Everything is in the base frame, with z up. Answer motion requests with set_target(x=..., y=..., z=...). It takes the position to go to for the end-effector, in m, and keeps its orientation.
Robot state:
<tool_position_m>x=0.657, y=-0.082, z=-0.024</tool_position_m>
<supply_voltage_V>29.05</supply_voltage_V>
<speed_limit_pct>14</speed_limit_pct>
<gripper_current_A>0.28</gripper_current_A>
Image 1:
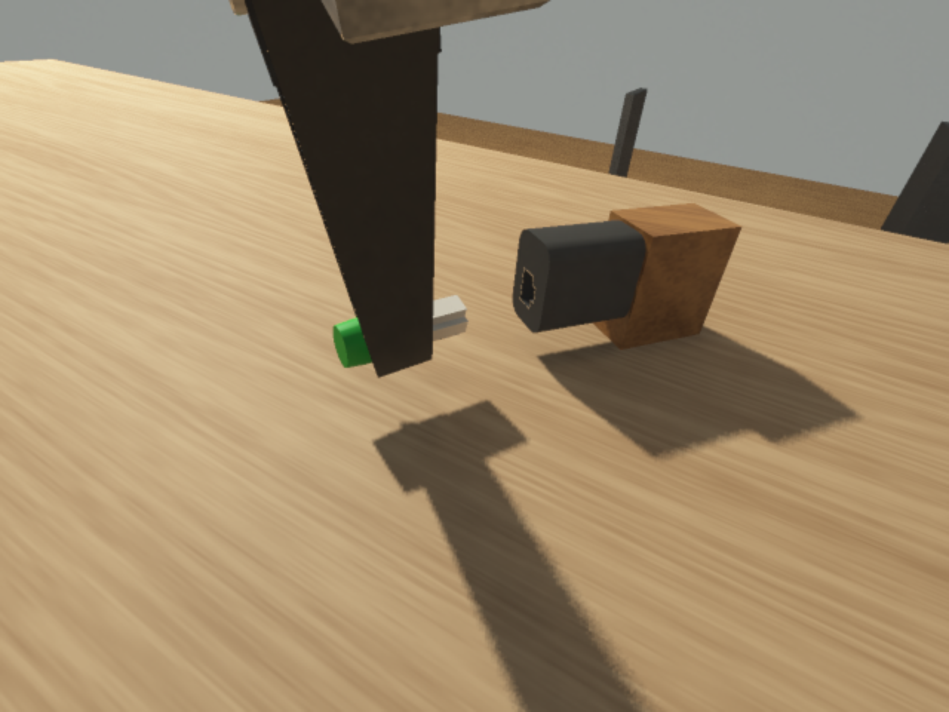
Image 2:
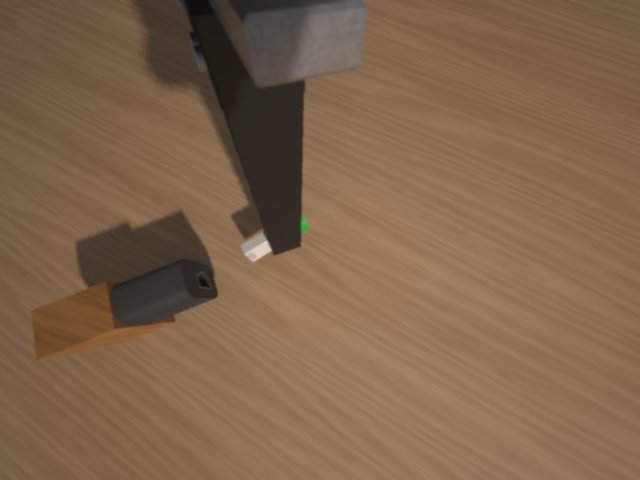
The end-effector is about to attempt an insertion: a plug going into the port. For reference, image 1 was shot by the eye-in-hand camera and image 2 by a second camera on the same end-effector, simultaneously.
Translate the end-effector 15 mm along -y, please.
set_target(x=0.657, y=-0.097, z=-0.024)
